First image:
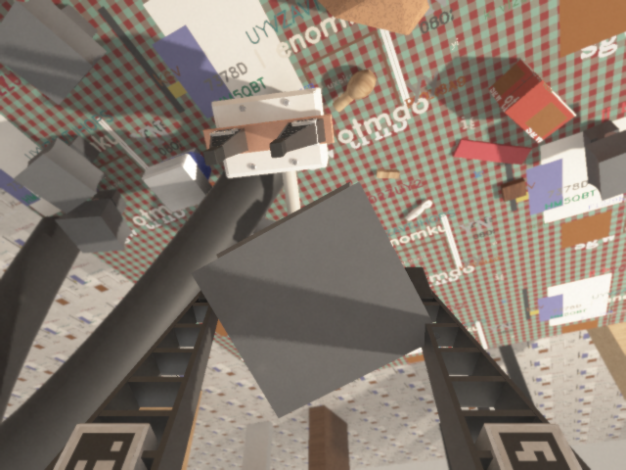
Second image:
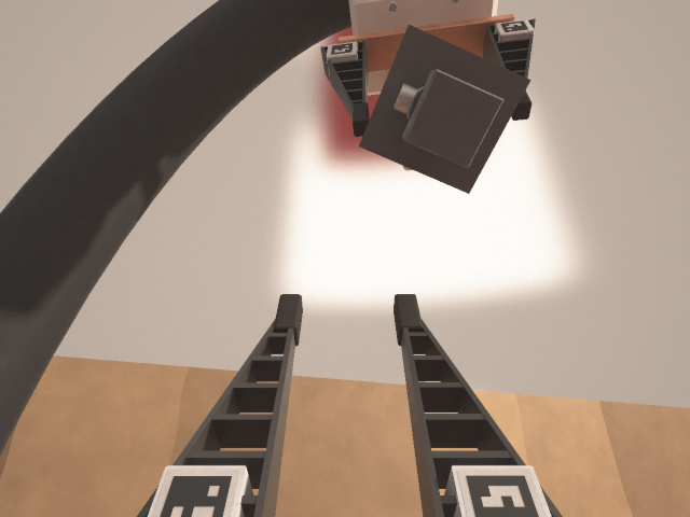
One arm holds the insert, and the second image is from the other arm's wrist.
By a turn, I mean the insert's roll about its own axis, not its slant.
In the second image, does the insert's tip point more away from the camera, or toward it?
toward
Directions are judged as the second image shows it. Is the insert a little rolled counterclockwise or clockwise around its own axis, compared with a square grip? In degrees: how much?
28.3 deg clockwise
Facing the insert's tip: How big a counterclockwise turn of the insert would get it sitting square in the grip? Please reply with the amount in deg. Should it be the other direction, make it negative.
28.3
